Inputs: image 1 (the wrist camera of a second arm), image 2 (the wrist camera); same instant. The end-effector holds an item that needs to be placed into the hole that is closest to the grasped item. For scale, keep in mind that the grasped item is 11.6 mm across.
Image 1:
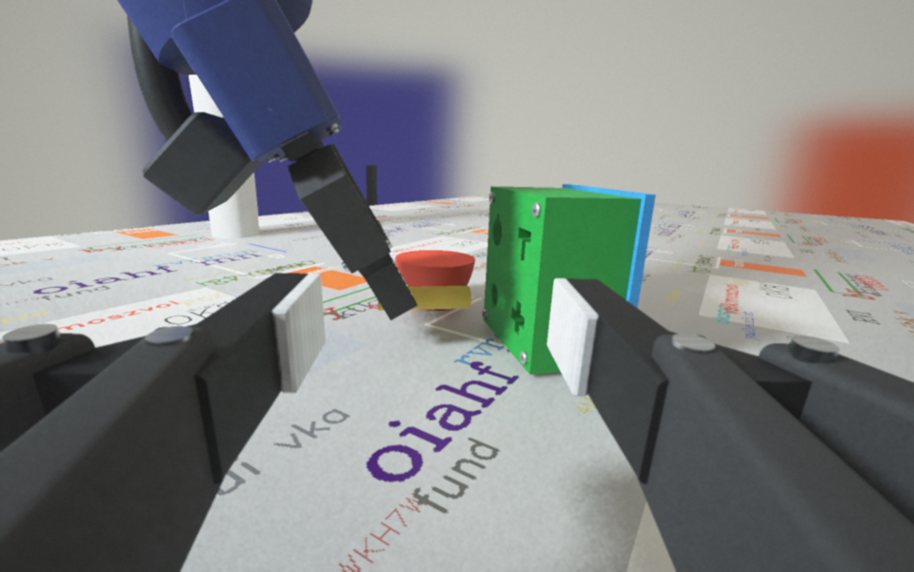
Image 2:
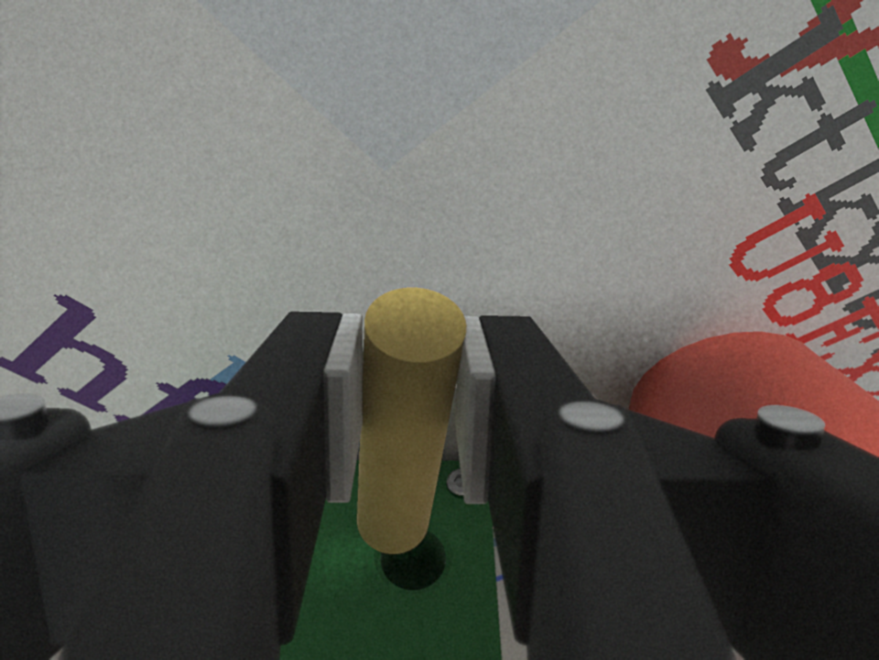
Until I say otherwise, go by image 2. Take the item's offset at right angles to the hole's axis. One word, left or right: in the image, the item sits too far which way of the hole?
left
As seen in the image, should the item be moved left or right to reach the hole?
Right
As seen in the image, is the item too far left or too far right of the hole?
Too far left
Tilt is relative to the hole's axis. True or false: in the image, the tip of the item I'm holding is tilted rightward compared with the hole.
False
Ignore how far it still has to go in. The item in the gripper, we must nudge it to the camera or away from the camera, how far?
Away from the camera, 0.7 mm.
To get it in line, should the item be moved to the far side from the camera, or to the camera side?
To the far side from the camera, 0.7 mm.
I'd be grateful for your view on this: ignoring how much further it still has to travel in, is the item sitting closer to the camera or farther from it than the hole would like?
closer
